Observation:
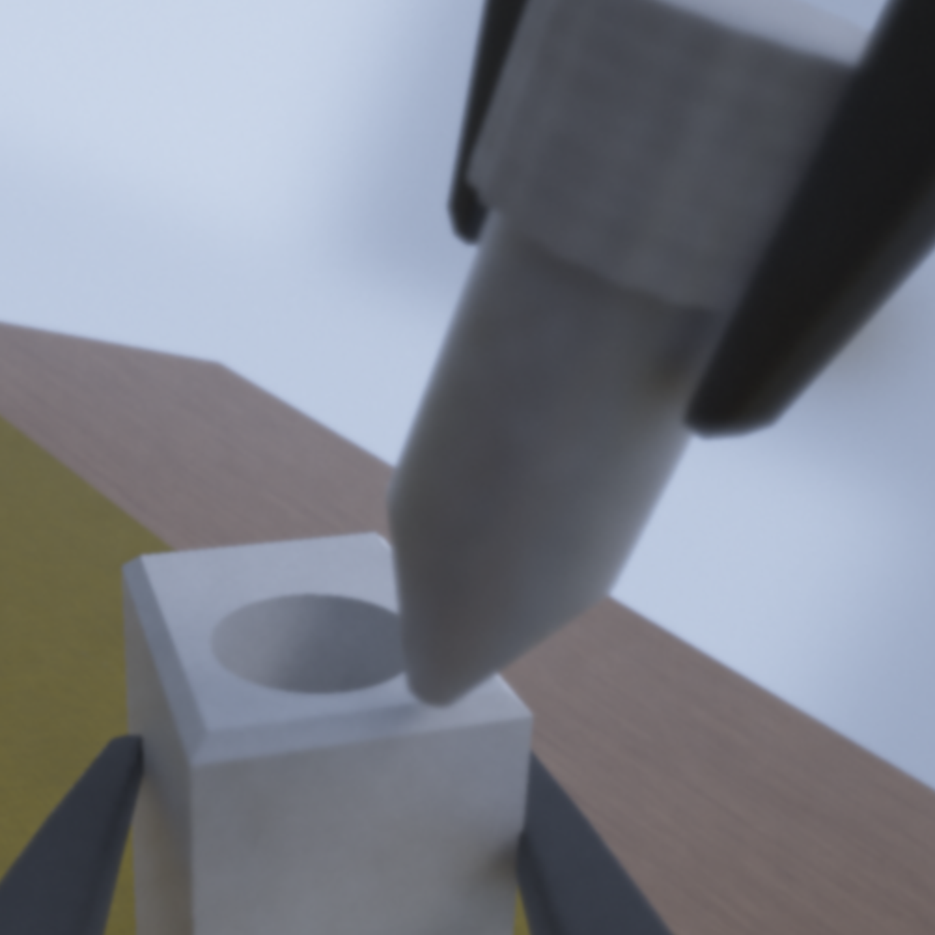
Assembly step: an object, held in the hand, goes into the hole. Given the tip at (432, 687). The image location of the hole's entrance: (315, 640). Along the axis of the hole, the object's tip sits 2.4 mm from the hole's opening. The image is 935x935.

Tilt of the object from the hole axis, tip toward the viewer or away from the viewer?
Away

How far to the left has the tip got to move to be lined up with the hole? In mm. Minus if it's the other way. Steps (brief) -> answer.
Tip at (432, 687), hole at (315, 640)
Gap along the axis ≈ 2.4 mm
Pushed straight in, it lands at (430, 713)
Its miss has a component of 117.6 px to the right
Scale that way ≈ 11.7 px/mm
Offset = 117.6 / 11.7 = 10.1 mm
Answer: 10.1

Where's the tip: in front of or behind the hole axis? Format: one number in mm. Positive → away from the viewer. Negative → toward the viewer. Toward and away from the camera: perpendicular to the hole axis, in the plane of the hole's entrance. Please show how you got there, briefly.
Tip at (432, 687), hole at (315, 640)
Gap along the axis ≈ 2.4 mm
Pushed straight in, it lands at (430, 713)
Its miss has a component of 68.3 px toward the viewer
Scale that way ≈ 5.83 px/mm
Offset = 68.3 / 5.83 = 11.7 mm
Answer: -11.7

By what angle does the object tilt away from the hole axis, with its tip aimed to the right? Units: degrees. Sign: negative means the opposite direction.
-15

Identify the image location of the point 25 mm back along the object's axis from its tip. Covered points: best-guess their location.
(546, 430)

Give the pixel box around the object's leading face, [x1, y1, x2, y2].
[405, 667, 458, 707]

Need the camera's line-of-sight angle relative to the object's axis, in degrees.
51

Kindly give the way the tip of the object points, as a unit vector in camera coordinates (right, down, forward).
[-0.27, 0.81, 0.53]

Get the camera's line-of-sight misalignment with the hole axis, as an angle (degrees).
62

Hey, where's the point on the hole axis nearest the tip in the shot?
(315, 615)

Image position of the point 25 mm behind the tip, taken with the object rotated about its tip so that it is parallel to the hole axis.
(449, 388)

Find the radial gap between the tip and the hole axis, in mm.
15.4
